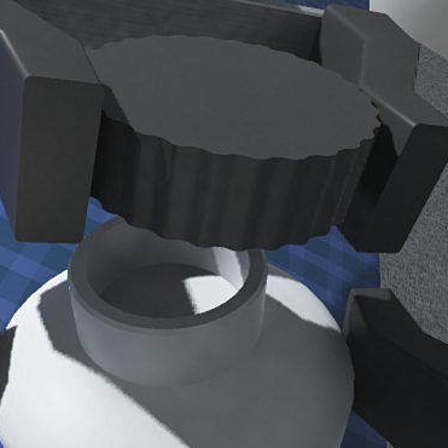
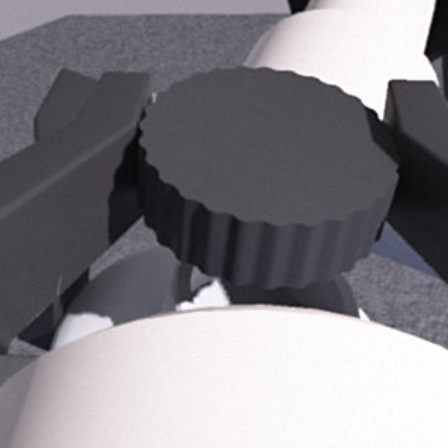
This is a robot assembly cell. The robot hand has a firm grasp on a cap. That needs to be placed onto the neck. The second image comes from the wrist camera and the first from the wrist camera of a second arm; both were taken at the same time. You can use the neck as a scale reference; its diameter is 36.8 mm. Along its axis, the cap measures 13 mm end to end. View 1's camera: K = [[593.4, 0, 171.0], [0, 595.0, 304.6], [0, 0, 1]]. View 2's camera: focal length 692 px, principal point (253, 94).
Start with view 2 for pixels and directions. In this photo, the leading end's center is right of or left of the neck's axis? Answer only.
left
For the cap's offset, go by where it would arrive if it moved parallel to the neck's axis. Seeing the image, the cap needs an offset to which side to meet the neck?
The right
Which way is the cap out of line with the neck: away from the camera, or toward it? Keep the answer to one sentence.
It is out of line away from the camera.
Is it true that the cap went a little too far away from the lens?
Yes
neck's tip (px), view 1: (167, 260)
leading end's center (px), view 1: (212, 168)
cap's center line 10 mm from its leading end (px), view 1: (224, 107)
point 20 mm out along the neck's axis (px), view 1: (163, 162)
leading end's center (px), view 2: (261, 193)
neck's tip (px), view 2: (269, 292)
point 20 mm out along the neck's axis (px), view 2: (300, 217)
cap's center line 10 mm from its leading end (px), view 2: (268, 148)
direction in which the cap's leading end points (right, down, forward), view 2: [-0.11, 0.83, 0.54]
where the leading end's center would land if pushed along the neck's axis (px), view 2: (234, 269)
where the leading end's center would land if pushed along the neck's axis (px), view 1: (210, 267)
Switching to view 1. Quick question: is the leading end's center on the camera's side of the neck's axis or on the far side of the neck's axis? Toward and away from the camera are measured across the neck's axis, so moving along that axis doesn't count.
camera's side
